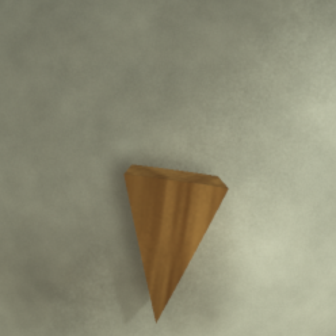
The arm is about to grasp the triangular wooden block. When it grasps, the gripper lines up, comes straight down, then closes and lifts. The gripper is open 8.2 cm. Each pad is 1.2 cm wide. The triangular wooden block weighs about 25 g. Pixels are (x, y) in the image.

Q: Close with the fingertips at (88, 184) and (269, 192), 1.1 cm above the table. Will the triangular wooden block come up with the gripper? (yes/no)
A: yes
